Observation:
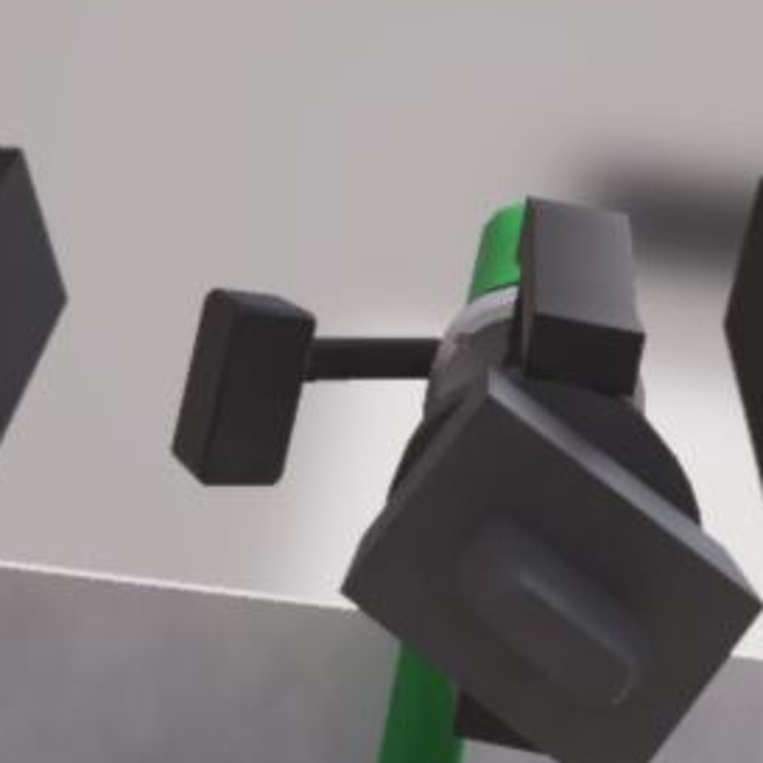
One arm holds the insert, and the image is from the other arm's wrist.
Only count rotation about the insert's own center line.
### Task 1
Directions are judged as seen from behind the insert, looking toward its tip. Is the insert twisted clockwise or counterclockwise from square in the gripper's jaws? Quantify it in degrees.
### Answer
counterclockwise, 26 deg
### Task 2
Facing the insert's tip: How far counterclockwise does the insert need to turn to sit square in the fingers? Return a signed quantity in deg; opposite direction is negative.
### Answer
+26
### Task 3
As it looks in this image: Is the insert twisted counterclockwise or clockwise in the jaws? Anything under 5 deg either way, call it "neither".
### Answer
clockwise
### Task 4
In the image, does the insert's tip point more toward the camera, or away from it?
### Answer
toward
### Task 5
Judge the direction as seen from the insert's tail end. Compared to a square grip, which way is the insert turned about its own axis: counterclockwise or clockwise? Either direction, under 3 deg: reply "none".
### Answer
counterclockwise
